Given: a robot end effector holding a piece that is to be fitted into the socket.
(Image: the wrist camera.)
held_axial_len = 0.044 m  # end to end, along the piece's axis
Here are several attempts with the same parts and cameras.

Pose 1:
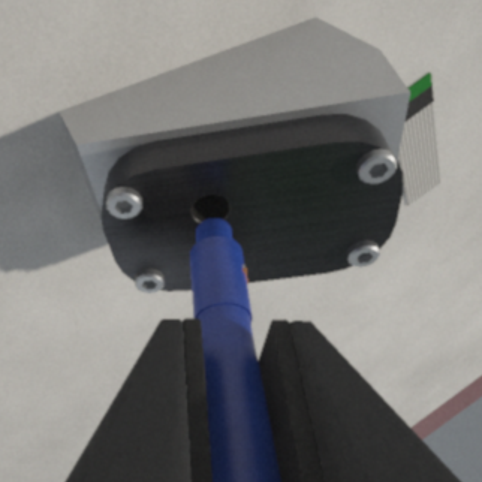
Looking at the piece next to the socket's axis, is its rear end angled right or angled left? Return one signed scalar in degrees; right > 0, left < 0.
0.0

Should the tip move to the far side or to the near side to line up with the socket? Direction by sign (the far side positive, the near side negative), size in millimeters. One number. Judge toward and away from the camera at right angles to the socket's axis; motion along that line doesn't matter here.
0.0

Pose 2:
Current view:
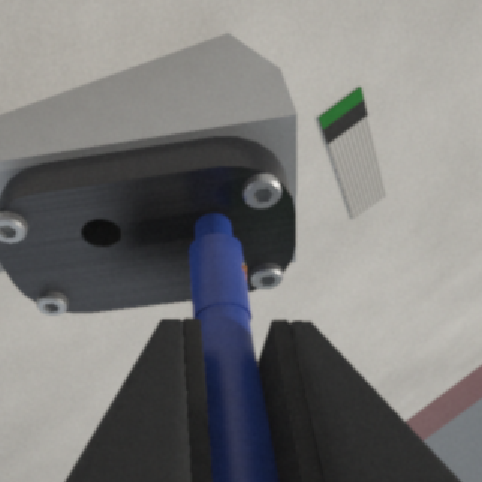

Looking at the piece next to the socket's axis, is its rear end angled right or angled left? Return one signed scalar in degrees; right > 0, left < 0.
0.3

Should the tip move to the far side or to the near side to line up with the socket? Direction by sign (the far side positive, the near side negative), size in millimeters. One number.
3.2

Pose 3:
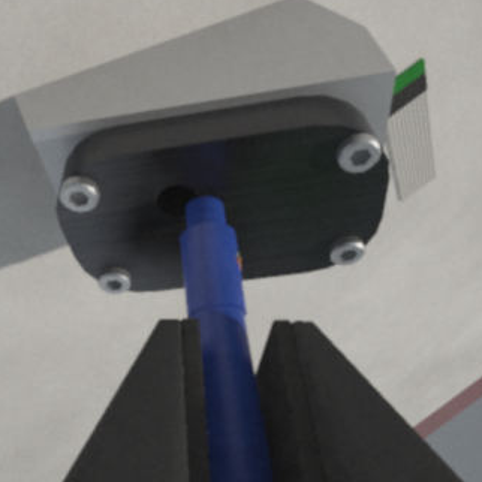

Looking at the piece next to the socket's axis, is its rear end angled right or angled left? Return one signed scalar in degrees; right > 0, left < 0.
1.6

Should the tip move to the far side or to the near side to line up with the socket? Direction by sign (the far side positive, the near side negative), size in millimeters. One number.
-0.6

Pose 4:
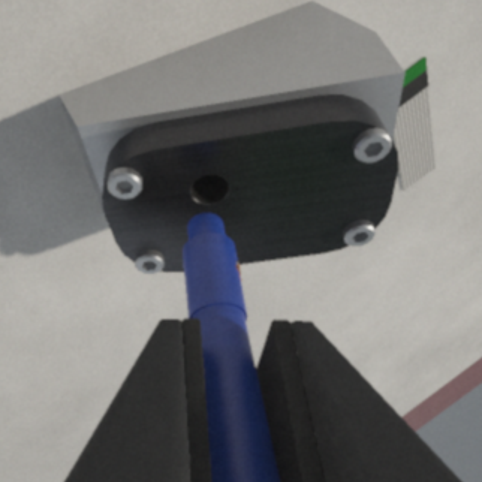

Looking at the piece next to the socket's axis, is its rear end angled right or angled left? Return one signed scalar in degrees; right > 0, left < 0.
1.3

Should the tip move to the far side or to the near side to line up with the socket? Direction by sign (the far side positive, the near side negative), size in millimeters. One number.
0.3

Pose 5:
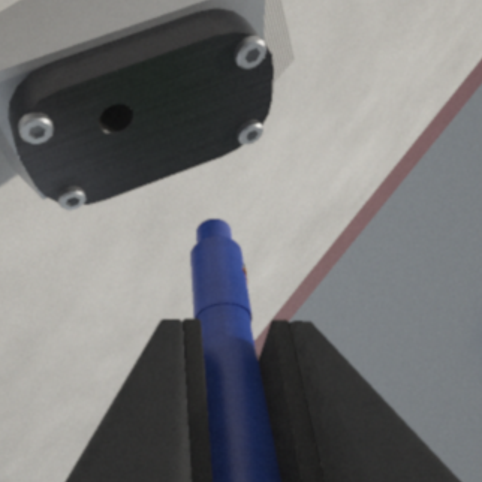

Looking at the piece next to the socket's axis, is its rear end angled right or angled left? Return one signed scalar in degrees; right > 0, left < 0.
-15.0

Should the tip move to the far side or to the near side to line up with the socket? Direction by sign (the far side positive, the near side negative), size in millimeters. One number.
-4.9

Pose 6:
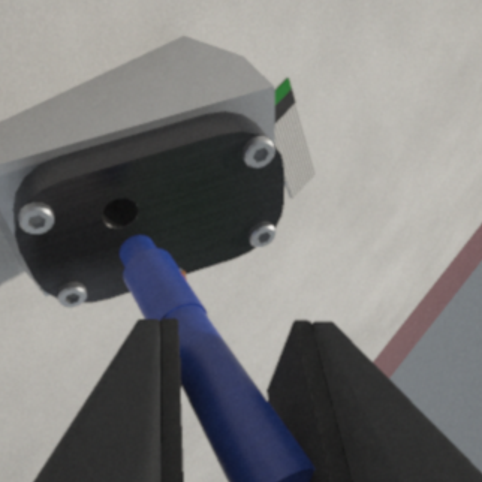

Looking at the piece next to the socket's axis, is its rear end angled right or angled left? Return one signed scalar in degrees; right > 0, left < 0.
8.3

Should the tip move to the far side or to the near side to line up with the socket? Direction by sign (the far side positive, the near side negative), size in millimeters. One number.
1.1

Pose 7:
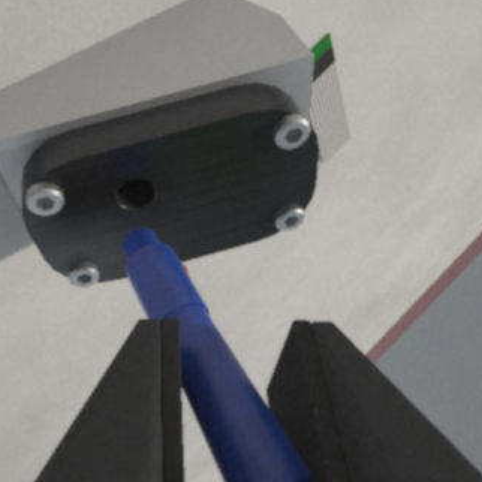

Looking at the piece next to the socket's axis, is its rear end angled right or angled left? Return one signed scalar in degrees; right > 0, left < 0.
11.0

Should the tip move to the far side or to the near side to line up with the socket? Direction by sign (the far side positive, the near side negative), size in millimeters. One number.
-3.1

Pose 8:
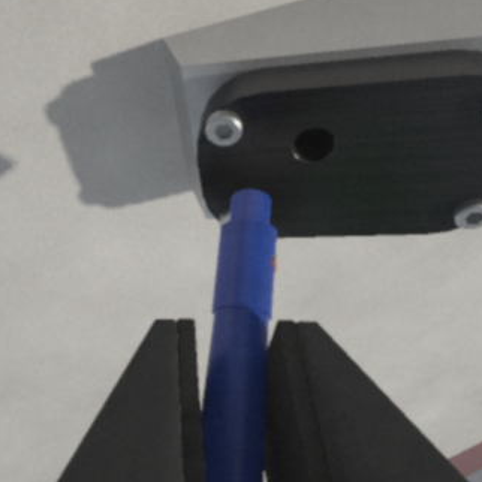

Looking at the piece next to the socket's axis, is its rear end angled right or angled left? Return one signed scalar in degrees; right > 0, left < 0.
-4.4

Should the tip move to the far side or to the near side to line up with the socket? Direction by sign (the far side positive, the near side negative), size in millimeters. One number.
-0.1
